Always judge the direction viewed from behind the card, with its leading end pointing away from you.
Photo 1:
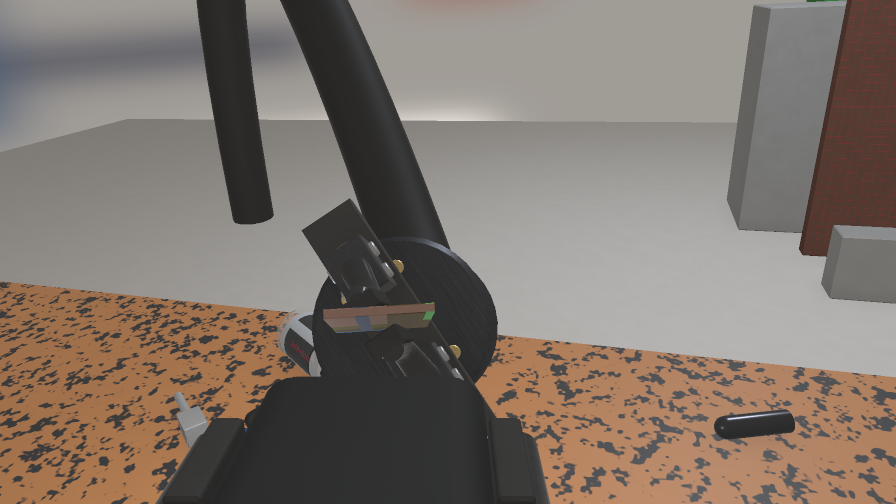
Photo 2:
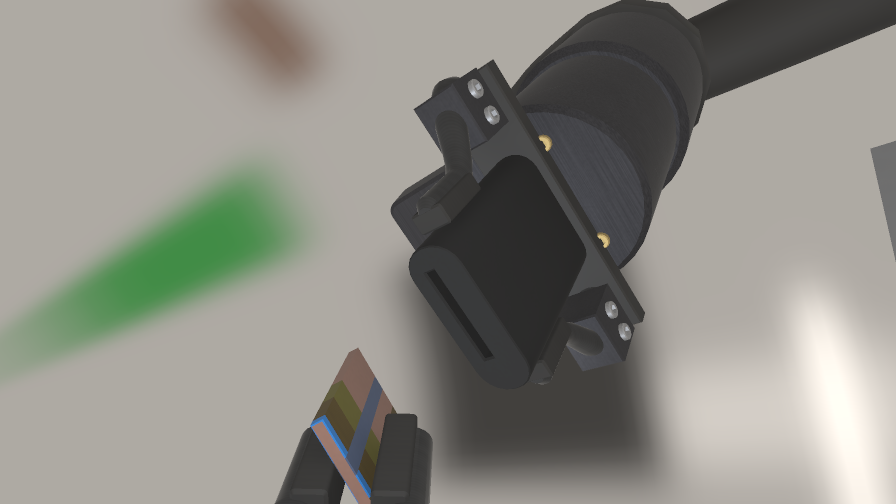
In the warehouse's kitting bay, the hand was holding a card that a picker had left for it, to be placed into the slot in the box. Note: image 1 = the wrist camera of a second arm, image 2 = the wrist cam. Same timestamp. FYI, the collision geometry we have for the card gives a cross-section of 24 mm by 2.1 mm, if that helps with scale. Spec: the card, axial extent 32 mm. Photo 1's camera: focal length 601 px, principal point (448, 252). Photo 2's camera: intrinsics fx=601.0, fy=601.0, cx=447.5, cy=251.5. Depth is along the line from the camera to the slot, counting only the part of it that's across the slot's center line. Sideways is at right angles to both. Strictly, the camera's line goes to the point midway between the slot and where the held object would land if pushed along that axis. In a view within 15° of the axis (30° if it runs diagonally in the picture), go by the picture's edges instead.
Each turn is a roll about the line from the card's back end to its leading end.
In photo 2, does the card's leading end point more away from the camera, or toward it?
Away

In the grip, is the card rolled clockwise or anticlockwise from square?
Anticlockwise

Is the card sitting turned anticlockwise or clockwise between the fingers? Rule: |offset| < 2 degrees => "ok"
Anticlockwise
